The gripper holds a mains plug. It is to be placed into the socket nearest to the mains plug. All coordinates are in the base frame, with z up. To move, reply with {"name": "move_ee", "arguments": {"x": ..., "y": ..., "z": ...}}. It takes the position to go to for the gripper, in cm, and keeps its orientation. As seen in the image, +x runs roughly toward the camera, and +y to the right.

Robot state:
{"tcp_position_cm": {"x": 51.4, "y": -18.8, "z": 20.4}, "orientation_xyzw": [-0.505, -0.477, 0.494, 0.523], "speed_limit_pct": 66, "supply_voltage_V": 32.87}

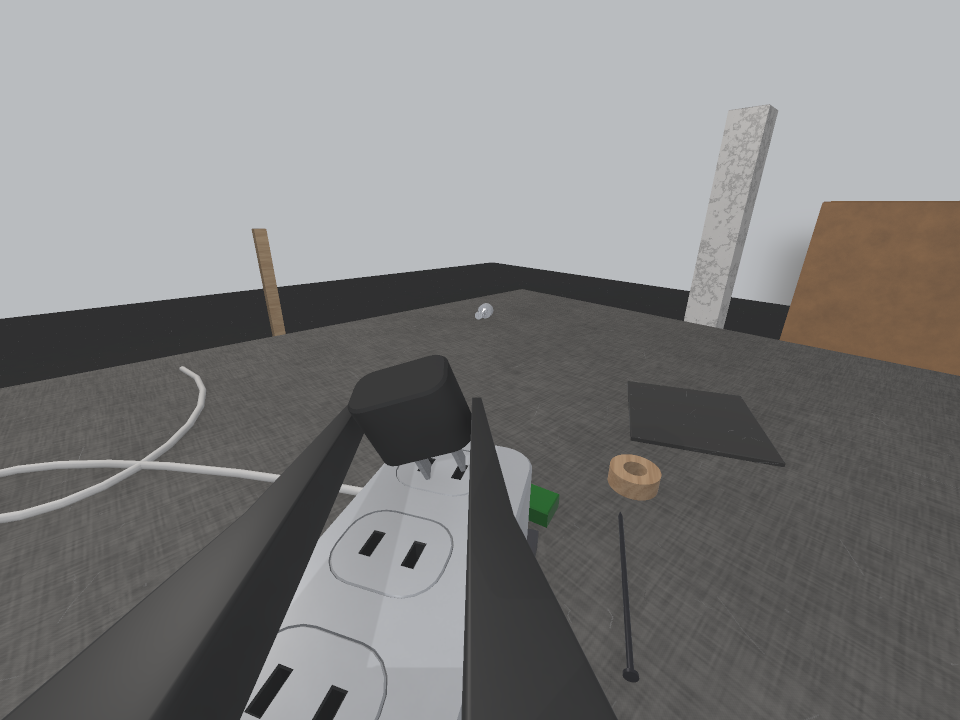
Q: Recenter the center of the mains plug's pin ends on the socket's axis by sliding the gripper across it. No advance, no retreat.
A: {"name": "move_ee", "arguments": {"x": 51.0, "y": -18.9, "z": 20.4}}
